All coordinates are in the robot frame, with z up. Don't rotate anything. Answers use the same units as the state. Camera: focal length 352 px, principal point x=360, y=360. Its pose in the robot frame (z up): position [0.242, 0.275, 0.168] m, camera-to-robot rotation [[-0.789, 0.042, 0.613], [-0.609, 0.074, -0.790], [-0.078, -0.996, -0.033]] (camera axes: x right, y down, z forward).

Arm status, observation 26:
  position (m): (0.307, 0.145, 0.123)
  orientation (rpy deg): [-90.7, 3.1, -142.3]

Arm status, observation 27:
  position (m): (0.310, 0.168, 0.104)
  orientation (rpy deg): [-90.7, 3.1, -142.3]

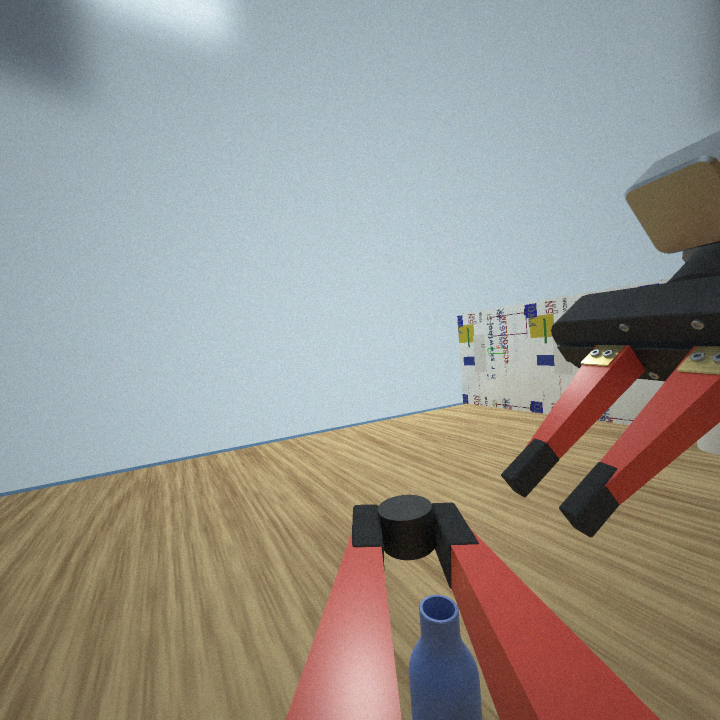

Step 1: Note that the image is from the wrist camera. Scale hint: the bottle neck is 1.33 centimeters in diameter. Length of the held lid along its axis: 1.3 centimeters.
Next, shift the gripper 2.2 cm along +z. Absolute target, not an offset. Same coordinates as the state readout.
(0.310, 0.168, 0.126)
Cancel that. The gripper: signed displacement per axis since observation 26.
(0.003, 0.023, -0.019)
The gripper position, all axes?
(0.310, 0.168, 0.104)
